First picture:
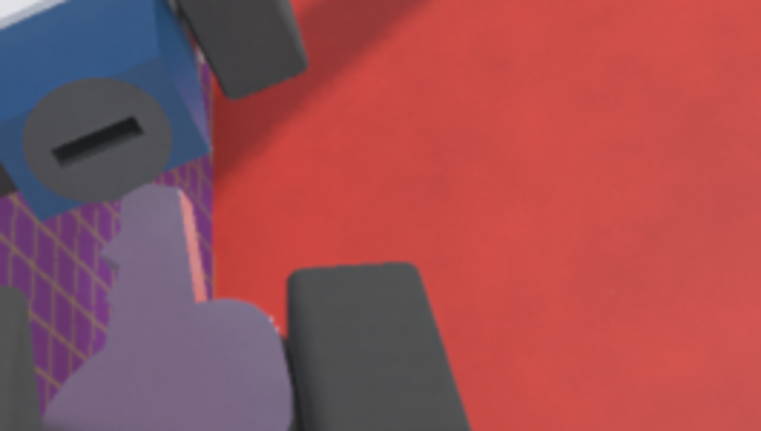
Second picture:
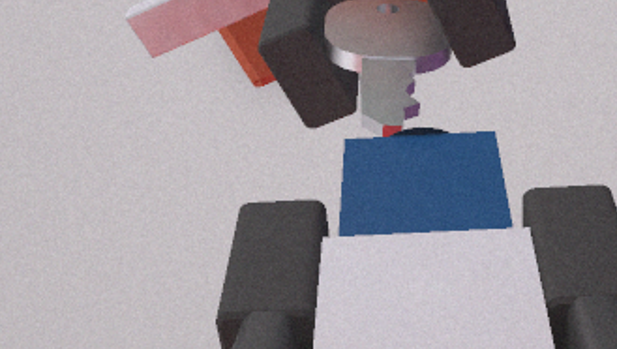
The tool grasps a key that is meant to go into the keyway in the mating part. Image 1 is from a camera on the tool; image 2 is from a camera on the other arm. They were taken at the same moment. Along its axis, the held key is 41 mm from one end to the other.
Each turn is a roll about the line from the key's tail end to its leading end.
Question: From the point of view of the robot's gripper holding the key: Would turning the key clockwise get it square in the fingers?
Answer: yes
